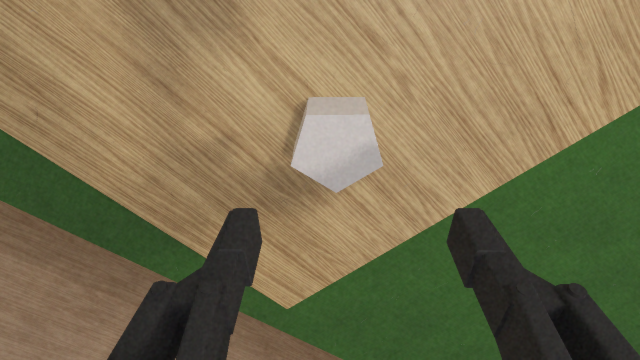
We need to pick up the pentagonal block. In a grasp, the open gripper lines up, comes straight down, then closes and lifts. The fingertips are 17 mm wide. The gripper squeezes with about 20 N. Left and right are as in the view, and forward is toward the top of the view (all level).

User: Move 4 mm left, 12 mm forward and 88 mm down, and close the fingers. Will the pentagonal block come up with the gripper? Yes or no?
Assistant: No

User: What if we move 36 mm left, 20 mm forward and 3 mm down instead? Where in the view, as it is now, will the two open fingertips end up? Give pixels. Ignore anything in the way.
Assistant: (164, 180) and (365, 179)

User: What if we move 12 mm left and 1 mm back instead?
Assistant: (233, 226) and (421, 227)

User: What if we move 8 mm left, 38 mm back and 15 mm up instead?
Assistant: (245, 311) and (422, 312)

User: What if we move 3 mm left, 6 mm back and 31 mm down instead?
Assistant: (265, 193) and (422, 193)

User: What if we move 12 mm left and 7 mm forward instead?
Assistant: (229, 213) and (424, 212)

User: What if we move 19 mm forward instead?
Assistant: (255, 189) and (461, 189)

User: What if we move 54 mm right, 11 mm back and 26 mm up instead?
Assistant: (396, 299) and (615, 300)

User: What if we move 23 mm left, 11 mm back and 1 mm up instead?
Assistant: (208, 246) and (390, 246)
